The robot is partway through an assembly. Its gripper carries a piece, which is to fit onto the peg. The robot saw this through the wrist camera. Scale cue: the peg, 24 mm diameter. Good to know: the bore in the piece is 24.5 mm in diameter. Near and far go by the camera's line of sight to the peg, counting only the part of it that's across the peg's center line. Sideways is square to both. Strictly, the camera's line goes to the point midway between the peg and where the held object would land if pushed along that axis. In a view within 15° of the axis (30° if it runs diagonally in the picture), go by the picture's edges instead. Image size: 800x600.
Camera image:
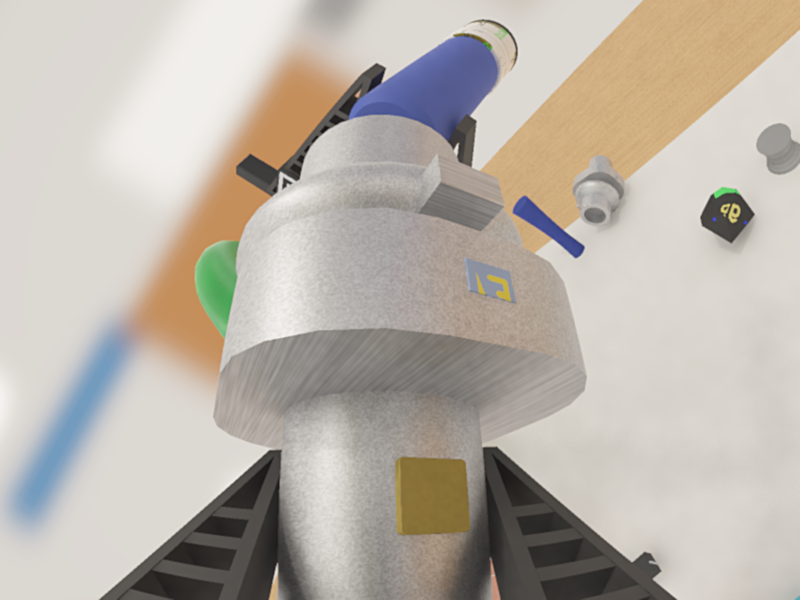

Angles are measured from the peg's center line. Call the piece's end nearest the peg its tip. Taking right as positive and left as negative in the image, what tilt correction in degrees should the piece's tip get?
26°

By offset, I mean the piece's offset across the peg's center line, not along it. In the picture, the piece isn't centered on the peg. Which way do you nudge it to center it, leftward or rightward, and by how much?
Leftward, 5.1 mm

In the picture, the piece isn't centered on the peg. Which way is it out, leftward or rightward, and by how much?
Rightward, 5.1 mm

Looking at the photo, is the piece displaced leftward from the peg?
No
